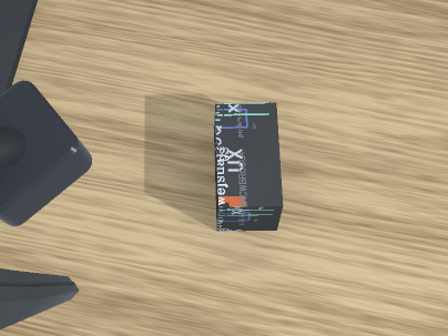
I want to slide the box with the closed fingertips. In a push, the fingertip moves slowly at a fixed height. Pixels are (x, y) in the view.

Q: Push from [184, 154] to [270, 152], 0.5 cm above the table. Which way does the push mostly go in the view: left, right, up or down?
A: right

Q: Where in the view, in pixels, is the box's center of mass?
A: [246, 167]

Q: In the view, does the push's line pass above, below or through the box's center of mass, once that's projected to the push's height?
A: Above it

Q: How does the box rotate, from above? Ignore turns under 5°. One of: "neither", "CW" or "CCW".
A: CW
